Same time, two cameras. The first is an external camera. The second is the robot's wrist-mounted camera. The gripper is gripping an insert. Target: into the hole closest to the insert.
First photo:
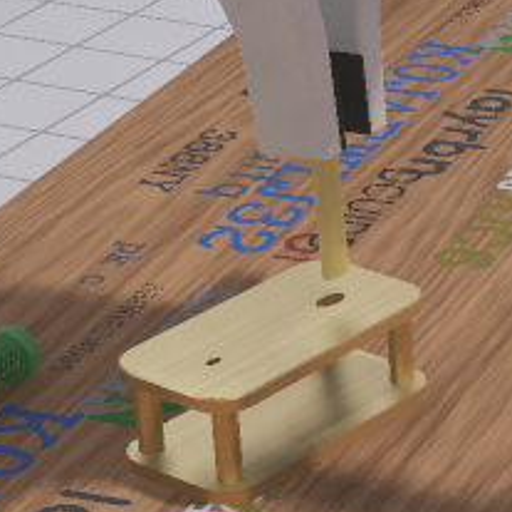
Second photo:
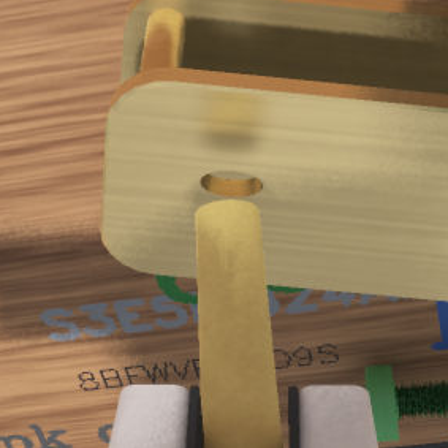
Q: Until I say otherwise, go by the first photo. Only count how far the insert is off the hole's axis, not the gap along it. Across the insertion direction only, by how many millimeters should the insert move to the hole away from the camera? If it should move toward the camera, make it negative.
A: +1 mm

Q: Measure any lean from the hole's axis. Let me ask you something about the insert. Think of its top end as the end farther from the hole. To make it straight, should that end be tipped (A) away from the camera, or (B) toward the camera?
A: A

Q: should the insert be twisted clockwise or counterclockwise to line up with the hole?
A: clockwise

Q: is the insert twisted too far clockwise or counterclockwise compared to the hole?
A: counterclockwise
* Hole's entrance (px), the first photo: (330, 300)
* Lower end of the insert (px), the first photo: (335, 271)
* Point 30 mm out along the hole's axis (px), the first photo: (321, 157)
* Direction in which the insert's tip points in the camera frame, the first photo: [0.03, 0.85, 0.53]
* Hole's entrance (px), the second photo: (231, 184)
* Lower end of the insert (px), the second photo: (227, 212)
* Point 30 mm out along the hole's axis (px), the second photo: (223, 402)
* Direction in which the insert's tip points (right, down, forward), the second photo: [-0.06, -0.50, 0.86]
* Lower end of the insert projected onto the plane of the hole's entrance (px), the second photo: (228, 174)
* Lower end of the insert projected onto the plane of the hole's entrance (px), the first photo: (337, 301)

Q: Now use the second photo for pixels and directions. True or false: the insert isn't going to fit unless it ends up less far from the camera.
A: False
